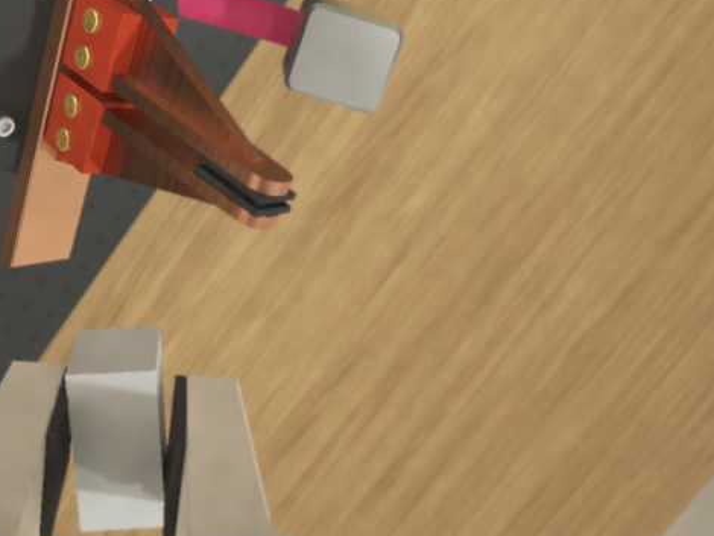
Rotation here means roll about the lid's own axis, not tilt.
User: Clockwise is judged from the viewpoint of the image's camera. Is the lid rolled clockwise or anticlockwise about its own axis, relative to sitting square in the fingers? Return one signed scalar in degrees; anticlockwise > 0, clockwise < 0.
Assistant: 9
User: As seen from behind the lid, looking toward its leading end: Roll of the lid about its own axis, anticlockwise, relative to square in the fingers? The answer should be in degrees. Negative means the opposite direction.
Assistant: 9
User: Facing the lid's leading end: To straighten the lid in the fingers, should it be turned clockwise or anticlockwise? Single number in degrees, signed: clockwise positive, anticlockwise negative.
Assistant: -9
